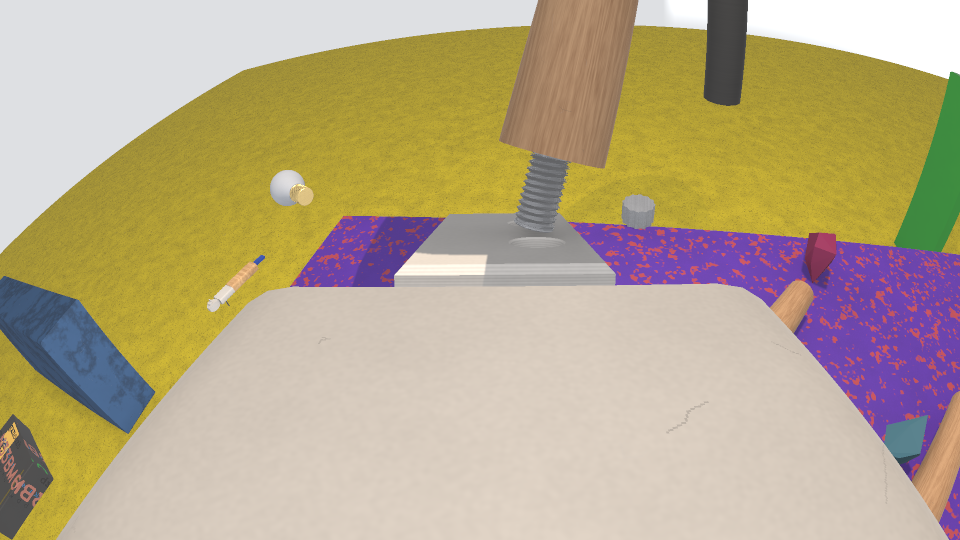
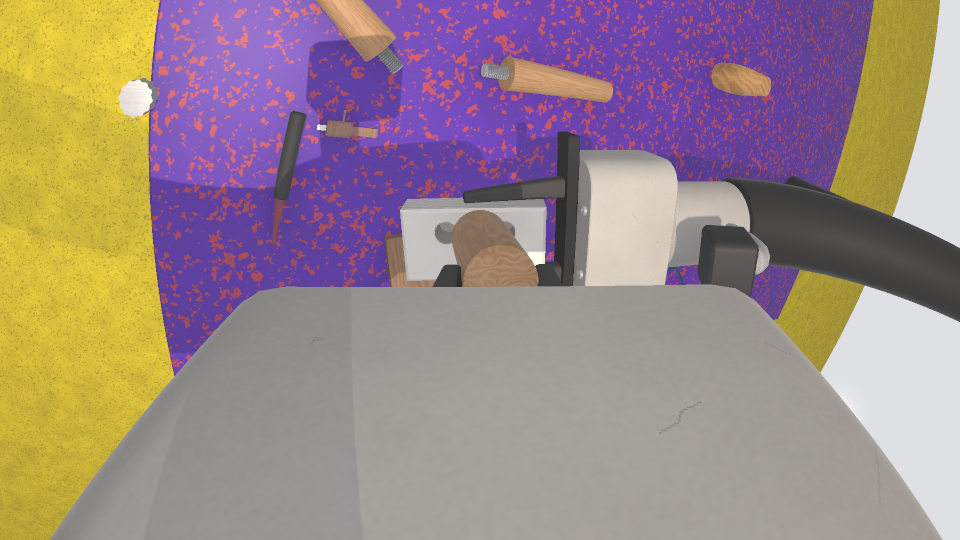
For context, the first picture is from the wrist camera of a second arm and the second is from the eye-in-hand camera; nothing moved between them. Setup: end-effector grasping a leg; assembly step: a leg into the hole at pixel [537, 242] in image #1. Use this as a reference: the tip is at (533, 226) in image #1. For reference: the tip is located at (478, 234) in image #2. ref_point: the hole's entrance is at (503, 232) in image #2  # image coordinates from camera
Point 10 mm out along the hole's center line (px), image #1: (537, 195)
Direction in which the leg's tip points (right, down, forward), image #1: [-0.22, 0.91, 0.34]
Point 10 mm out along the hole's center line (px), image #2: (503, 240)
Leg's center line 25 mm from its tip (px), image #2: (481, 240)
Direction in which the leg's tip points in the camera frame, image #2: [-0.05, -0.18, 0.98]
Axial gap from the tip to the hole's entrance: 2 mm
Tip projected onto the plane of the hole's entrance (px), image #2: (478, 233)
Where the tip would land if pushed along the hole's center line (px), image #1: (533, 232)
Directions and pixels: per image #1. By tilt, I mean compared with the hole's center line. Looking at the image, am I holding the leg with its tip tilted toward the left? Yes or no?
Yes
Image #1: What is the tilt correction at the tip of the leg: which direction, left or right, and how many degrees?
Right, 14.4°
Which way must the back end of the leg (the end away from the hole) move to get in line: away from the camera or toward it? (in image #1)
Away from the camera
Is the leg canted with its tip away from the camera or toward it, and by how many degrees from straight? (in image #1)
Tip away from the camera, 4.4°
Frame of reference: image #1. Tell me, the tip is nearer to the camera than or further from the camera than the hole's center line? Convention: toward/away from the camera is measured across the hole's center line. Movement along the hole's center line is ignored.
Further
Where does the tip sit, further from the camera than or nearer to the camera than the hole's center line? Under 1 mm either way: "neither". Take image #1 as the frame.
Further
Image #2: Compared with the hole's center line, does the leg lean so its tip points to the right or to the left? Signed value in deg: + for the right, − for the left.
-4.6
